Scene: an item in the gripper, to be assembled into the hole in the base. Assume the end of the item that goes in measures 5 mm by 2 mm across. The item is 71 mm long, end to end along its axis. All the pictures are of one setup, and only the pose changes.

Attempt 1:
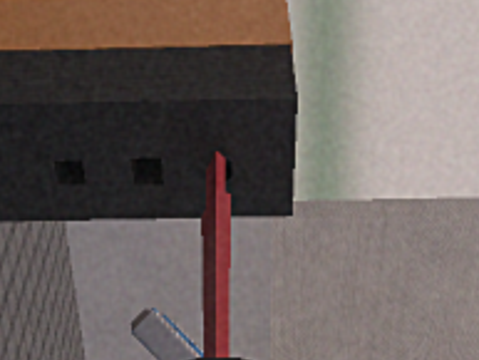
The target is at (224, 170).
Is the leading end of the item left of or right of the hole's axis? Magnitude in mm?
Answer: 1.6 mm left
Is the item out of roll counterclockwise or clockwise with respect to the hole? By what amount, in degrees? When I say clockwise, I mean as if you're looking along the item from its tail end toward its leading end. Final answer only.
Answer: 23° clockwise
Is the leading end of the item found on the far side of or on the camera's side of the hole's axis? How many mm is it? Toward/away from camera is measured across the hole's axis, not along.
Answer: 1.8 mm to the camera's side
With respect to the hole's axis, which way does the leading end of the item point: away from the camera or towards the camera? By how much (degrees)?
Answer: 5° towards
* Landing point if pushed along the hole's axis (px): (215, 161)
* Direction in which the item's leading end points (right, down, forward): [0.00, -0.77, 0.64]

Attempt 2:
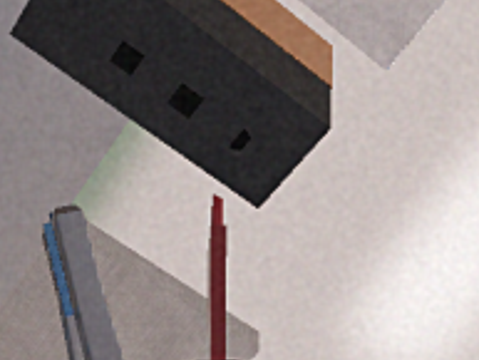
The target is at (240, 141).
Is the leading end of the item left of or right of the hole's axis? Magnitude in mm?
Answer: 2.5 mm left
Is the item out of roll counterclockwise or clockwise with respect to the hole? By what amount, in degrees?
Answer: 31° counterclockwise
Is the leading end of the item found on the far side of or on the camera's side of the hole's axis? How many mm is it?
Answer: 1.0 mm to the far side
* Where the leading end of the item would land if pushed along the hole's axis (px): (228, 143)
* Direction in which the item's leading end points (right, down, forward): [0.00, -0.67, 0.75]

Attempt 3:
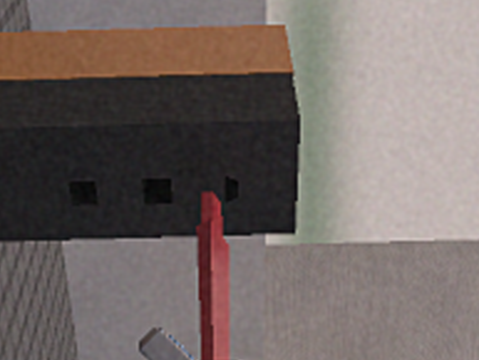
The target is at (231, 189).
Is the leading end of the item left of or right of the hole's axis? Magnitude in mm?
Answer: 3.6 mm left
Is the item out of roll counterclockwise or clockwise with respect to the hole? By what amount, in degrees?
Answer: 30° counterclockwise
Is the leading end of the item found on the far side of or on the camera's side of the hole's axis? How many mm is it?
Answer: 0.6 mm to the camera's side
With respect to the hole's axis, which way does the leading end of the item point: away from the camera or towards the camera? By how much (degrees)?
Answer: 0°
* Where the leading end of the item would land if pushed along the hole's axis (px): (212, 187)
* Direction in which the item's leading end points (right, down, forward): [-0.02, -0.68, 0.74]

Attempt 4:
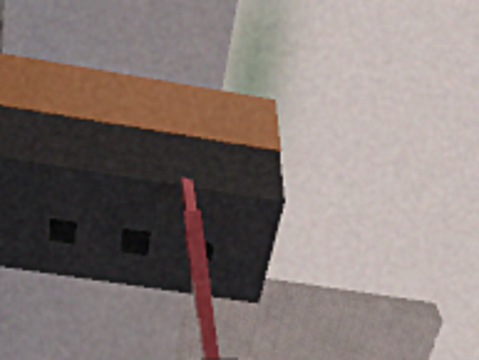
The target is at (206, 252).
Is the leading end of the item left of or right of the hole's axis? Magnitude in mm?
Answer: 4.1 mm left
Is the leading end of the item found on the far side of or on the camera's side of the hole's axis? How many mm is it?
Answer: 15.2 mm to the camera's side
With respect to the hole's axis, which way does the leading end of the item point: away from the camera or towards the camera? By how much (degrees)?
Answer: 4° towards
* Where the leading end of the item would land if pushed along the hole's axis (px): (187, 183)
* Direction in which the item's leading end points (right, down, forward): [-0.10, -0.71, 0.70]

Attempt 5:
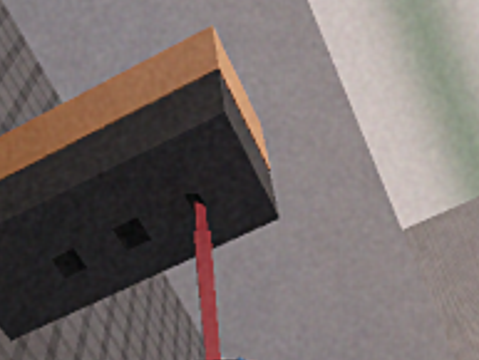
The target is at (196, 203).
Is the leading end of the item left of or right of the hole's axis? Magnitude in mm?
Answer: 0.4 mm right
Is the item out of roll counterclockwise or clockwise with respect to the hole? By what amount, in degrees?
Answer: 25° clockwise
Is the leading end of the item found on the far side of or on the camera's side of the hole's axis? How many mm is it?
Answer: 1.0 mm to the far side
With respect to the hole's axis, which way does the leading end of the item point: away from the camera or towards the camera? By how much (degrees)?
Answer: 0°
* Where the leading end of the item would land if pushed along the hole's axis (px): (199, 208)
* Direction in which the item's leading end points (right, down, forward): [-0.06, -0.64, 0.76]

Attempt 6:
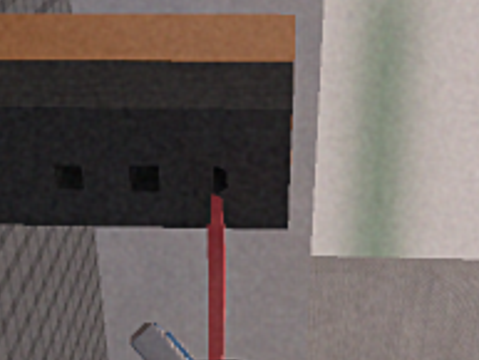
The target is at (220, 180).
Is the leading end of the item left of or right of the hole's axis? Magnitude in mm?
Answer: 0.0 mm
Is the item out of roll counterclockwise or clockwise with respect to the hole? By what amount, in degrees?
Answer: 2° counterclockwise
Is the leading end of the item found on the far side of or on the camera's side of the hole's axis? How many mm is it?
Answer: 5.3 mm to the far side
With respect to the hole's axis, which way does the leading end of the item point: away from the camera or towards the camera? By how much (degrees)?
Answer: 1° away
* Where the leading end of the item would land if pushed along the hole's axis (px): (217, 204)
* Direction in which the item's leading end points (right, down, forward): [0.00, -0.67, 0.75]

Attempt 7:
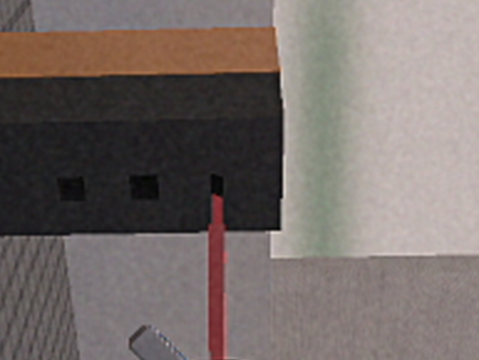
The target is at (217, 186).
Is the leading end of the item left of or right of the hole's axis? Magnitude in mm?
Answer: 0.0 mm
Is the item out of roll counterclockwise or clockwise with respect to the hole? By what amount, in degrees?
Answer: 0°
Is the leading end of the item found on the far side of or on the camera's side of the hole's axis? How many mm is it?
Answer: 0.0 mm
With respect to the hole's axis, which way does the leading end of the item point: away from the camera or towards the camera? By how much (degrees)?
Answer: 0°
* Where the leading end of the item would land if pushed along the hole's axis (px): (217, 186)
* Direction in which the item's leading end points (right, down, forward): [0.00, -0.67, 0.75]

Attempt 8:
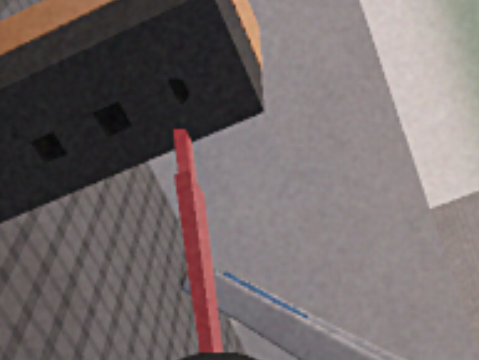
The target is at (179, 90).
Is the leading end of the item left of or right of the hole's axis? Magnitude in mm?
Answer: 1.2 mm right
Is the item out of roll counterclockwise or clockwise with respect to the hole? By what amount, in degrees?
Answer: 3° clockwise
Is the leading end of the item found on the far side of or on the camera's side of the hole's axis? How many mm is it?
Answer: 2.1 mm to the far side
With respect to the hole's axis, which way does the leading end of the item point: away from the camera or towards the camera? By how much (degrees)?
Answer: 14° towards
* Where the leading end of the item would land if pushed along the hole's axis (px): (185, 101)
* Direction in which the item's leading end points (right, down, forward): [-0.11, -0.82, 0.56]
